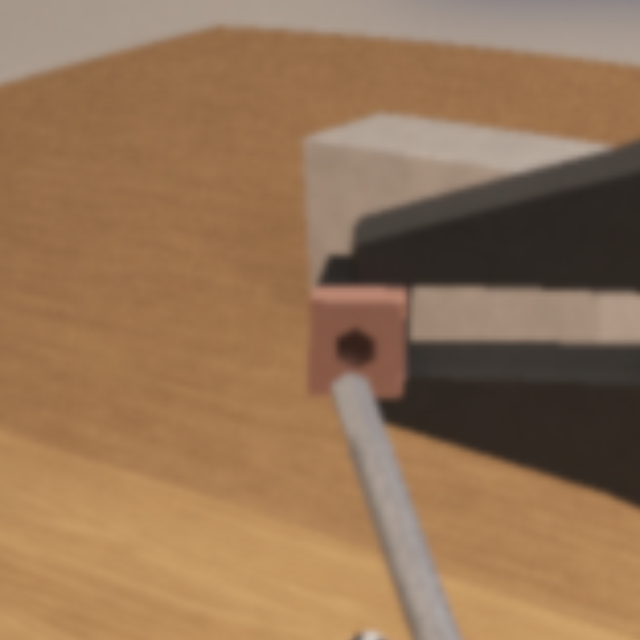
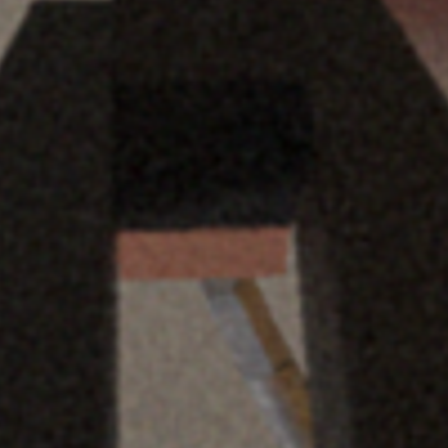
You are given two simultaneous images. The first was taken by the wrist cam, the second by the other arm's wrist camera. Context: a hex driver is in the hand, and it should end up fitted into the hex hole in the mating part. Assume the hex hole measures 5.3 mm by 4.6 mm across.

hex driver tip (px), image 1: (348, 387)
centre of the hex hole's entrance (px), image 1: (355, 349)
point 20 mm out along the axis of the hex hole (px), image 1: (339, 403)
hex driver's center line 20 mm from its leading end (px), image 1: (389, 506)
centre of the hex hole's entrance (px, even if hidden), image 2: (200, 216)
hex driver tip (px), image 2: (222, 276)
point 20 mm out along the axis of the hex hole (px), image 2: (196, 342)
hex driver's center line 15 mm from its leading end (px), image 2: (282, 396)
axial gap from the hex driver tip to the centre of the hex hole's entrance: 8.8 mm
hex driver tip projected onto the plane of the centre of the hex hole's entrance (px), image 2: (225, 216)
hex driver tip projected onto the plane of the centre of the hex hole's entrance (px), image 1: (355, 364)

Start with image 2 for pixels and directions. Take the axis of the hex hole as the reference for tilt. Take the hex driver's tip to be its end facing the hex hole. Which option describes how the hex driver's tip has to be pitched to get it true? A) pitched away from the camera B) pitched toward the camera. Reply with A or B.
B

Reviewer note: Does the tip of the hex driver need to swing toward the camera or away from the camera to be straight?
The tip needs to swing 16.4° toward the camera.
